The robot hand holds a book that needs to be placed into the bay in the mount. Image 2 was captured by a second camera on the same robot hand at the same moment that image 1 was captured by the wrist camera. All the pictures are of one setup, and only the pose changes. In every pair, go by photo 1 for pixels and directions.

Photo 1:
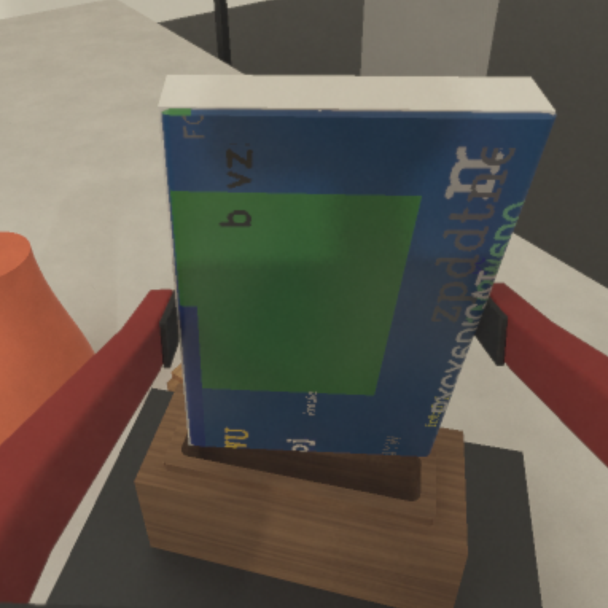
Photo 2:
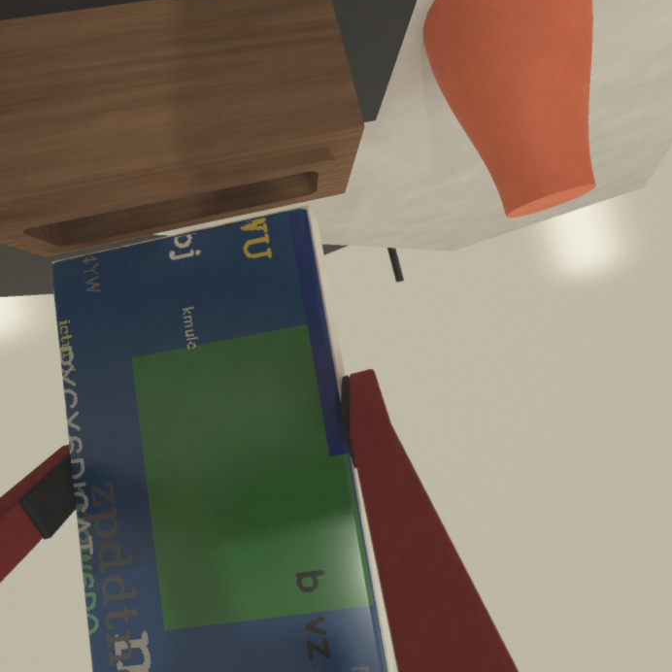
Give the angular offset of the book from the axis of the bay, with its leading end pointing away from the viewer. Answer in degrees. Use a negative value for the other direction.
6
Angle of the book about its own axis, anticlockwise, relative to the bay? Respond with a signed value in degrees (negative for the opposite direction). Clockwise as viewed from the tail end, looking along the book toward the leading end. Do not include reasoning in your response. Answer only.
12
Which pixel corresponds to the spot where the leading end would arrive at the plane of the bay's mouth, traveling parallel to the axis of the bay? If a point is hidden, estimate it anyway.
(307, 446)

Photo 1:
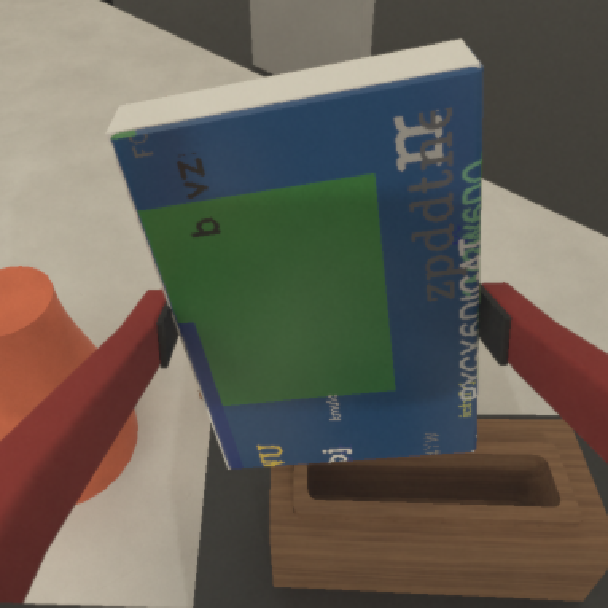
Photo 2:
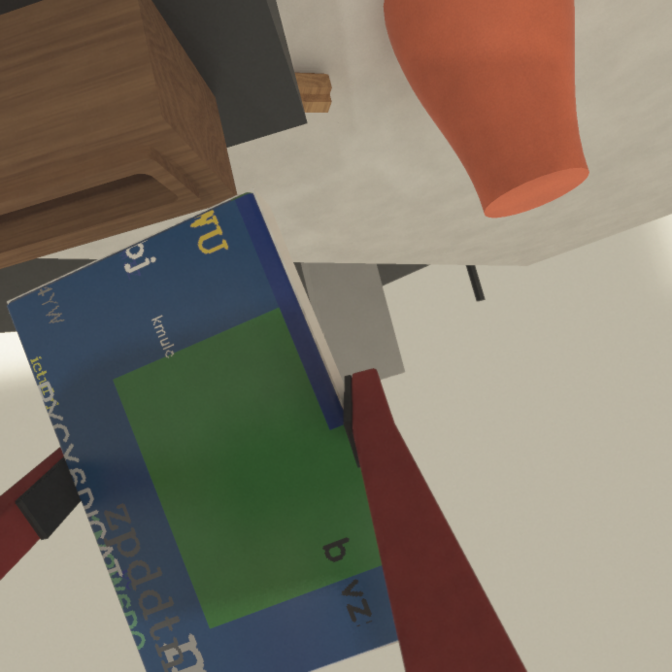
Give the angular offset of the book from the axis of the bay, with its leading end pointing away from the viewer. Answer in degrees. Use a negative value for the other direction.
-2
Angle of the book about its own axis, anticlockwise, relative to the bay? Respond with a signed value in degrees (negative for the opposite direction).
1
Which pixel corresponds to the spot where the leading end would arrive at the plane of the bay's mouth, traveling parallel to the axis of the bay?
(344, 465)

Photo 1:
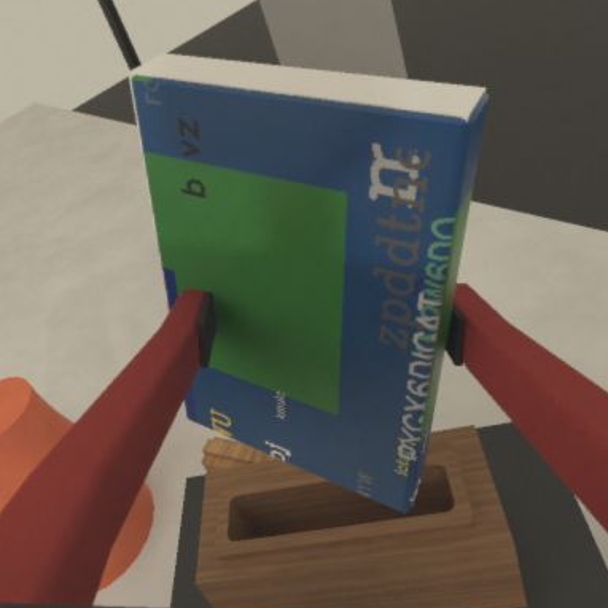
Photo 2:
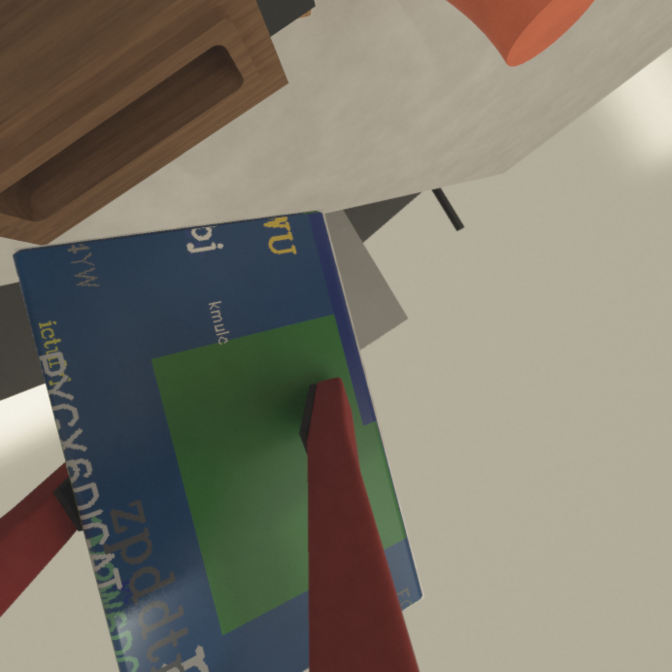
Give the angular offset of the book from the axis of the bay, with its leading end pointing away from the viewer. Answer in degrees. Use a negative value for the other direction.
5
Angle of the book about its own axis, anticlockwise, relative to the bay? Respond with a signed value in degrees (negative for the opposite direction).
-27
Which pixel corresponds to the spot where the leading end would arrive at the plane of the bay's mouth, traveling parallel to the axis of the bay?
(324, 502)

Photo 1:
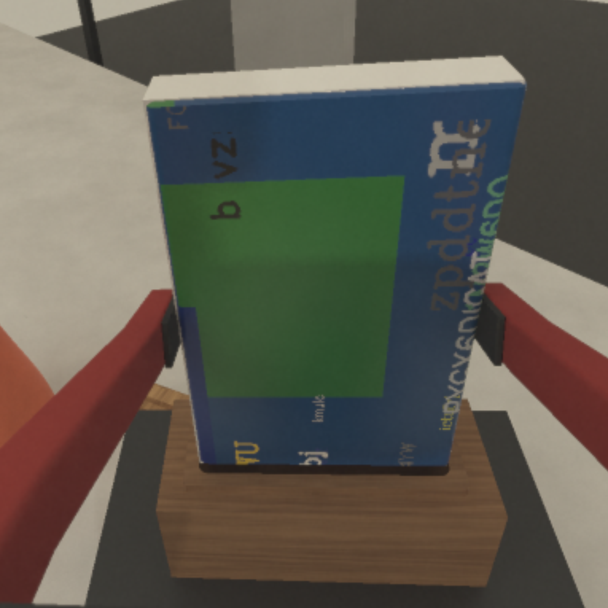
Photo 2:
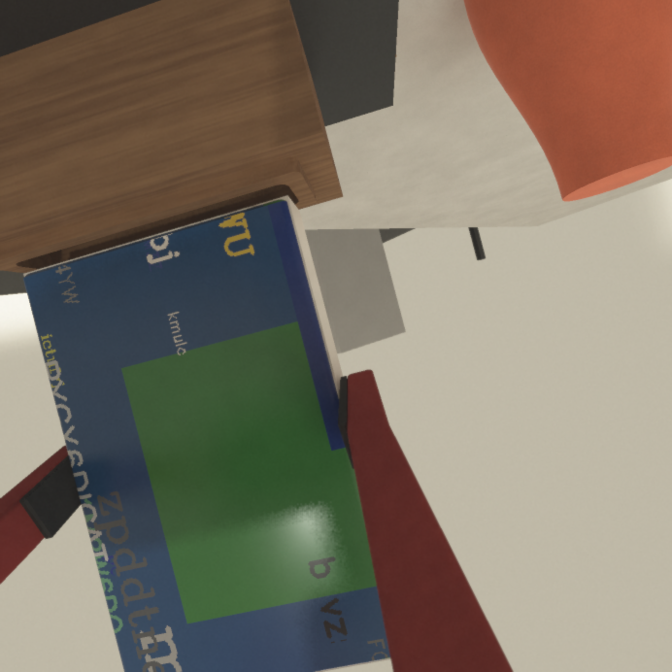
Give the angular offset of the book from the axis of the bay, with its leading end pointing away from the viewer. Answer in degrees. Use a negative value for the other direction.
0
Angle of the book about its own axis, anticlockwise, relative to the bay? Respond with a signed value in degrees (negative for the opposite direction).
0
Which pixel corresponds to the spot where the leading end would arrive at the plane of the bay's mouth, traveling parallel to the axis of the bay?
(320, 450)
